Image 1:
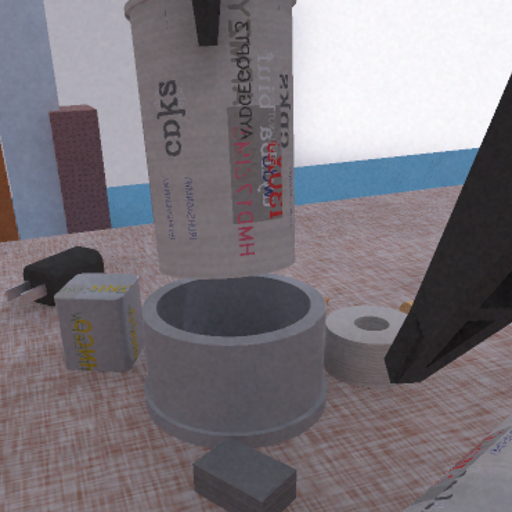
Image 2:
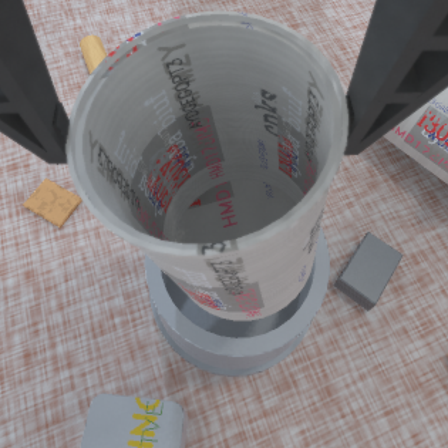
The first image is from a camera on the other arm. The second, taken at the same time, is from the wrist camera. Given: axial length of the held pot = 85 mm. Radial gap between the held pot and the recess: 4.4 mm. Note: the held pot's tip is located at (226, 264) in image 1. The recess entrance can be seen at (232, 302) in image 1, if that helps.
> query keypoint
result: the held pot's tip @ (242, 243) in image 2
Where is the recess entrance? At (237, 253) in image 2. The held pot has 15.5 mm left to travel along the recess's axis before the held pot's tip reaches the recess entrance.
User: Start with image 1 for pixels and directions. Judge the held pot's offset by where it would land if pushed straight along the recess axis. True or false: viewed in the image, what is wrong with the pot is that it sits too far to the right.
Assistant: False
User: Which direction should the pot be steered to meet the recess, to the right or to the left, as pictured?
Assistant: It should be steered to the right.
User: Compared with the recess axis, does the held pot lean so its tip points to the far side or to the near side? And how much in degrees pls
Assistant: near side, 9°
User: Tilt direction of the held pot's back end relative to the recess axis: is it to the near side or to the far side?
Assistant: far side
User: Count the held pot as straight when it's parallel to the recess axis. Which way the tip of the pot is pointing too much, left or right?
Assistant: It points too much to the right.
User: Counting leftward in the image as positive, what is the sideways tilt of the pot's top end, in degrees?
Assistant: 2°
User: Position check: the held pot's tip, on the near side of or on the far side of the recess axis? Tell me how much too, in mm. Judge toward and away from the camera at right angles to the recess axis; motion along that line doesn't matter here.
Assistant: near side, 0.7 mm
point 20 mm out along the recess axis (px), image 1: (231, 251)
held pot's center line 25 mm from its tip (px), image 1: (222, 194)
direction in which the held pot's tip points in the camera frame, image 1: [0.07, 0.95, 0.30]
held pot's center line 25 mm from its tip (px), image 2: (234, 218)
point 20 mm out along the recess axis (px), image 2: (240, 234)
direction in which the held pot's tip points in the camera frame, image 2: [0.12, 0.54, 0.84]
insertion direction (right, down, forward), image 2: [-0.03, 0.57, 0.82]
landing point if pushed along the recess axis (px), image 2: (239, 258)
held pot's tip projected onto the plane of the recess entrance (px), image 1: (228, 303)
